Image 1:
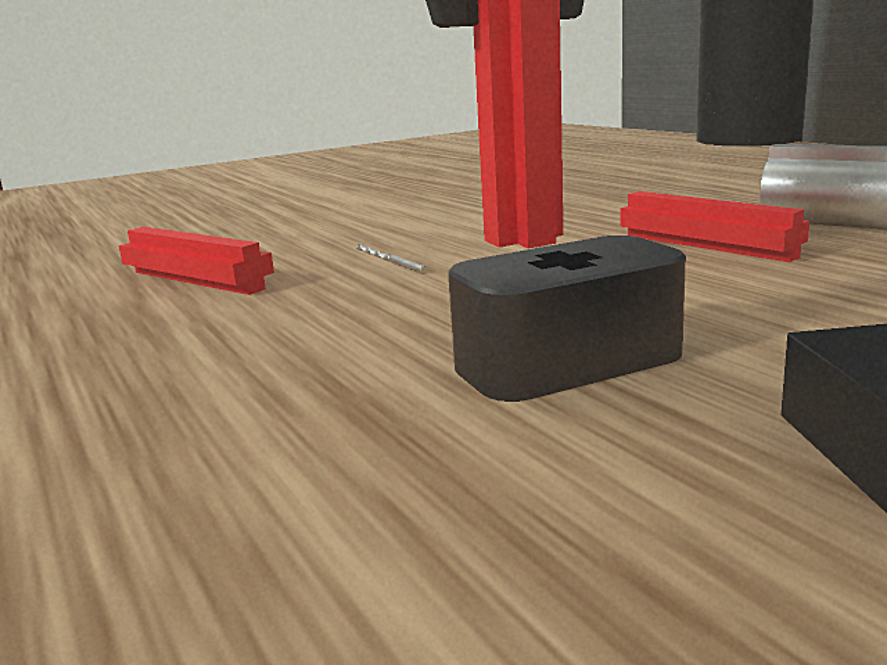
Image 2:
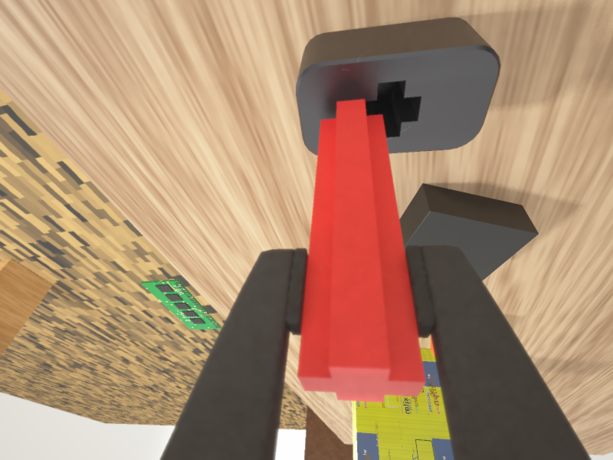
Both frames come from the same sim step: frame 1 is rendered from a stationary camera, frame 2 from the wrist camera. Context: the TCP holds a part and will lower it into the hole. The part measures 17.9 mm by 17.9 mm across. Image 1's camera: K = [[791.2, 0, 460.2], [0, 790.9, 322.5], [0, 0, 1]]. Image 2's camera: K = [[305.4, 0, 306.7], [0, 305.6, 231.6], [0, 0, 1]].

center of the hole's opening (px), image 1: (565, 260)
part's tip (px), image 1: (523, 238)
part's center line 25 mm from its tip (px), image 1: (520, 134)
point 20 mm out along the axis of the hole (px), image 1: (563, 181)
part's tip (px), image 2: (351, 129)
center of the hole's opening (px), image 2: (389, 111)
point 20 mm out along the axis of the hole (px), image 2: (397, 147)
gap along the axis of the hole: 7.7 mm
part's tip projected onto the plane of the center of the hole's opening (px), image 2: (350, 116)
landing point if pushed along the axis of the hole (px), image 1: (525, 268)
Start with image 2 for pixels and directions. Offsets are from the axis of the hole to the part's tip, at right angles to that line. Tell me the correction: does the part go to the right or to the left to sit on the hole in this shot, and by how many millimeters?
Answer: To the right, 11.9 millimeters
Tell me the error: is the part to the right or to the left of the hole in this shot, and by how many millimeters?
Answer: To the left, 11.9 millimeters
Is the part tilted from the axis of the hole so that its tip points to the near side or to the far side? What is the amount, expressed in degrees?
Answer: near side, 1 degree
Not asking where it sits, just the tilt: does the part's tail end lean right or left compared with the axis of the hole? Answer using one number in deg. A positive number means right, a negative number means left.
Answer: -1
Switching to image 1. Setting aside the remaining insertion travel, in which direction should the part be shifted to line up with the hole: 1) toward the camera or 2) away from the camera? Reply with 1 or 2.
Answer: 2
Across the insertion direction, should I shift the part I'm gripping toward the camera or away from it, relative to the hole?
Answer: I should shift it away from the camera.
